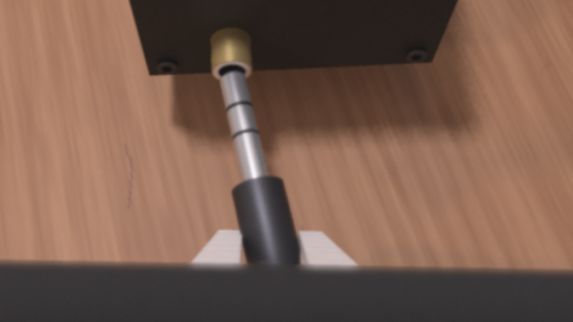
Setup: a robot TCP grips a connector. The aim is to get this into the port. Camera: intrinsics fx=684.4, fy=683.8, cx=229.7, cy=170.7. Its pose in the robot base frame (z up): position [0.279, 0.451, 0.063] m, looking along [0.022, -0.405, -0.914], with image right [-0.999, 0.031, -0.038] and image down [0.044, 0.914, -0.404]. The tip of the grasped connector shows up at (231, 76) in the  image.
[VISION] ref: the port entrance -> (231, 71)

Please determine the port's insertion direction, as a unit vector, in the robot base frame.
[0.00, -1.00, 0.00]

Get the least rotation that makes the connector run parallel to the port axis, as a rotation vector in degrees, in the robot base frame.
[0, 0, -9]

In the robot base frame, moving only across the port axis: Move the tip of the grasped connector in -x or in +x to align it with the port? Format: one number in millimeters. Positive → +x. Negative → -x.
0.0

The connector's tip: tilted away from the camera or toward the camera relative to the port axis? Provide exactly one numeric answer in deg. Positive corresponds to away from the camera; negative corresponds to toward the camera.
0

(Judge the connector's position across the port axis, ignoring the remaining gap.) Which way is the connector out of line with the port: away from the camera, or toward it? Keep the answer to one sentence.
It is out of line toward the camera.

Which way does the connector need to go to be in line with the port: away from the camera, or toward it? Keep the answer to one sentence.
It needs to go away from the camera.

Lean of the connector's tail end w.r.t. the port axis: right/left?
right

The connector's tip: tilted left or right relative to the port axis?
left

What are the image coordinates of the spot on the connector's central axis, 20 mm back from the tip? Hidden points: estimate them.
(248, 148)

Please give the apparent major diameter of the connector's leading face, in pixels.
18 px

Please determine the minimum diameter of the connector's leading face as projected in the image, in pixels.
10 px

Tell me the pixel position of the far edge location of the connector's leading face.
(232, 81)

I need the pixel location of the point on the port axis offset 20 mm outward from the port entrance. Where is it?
(234, 144)

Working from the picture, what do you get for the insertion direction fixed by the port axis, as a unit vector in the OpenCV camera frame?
[-0.03, -0.91, 0.41]

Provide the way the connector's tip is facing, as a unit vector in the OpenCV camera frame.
[-0.19, -0.89, 0.40]

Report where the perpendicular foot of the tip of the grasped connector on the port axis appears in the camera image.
(232, 77)

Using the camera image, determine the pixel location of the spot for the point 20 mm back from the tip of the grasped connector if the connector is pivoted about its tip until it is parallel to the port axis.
(234, 150)
